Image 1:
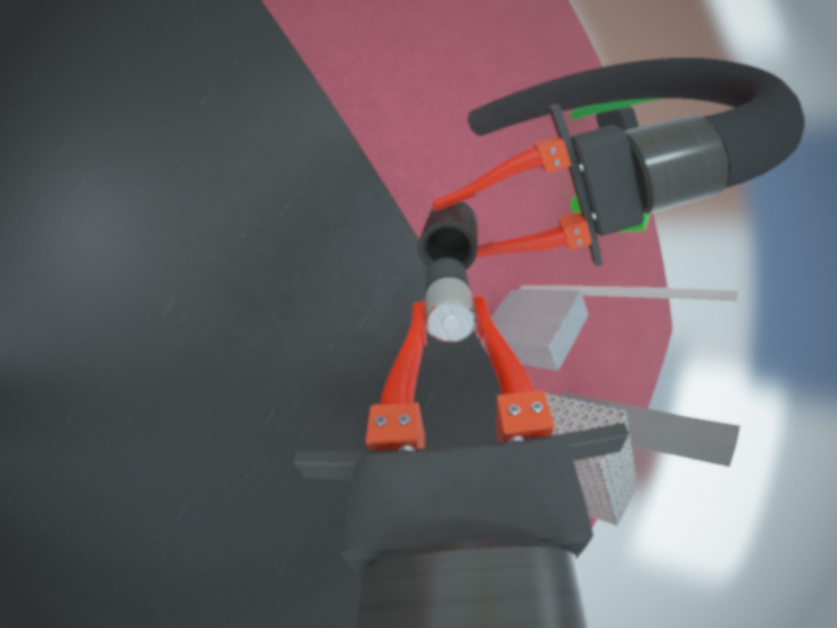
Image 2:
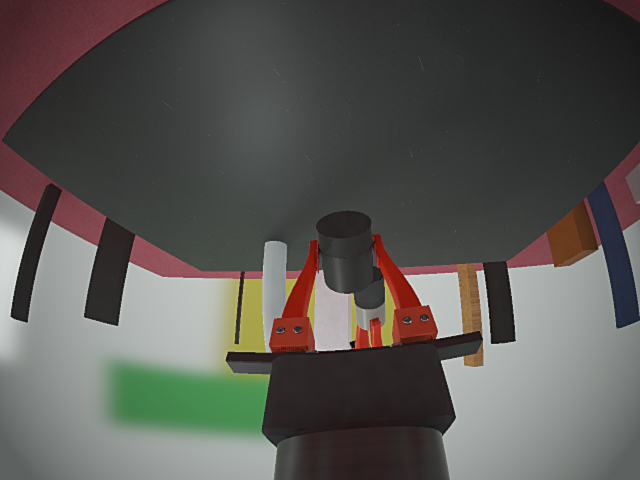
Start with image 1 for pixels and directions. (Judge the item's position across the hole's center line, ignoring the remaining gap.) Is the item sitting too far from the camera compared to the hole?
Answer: Yes
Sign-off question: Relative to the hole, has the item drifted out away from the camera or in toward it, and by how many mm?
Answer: Out away from the camera, 16.6 mm
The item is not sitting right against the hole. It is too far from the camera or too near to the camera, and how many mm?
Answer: Too far from the camera, by 16.6 mm.
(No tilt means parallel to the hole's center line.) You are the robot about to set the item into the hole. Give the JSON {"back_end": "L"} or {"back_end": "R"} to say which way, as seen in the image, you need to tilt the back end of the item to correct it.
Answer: {"back_end": "L"}
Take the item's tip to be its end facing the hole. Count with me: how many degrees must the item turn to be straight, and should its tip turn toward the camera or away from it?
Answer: 2 degrees, toward the camera.
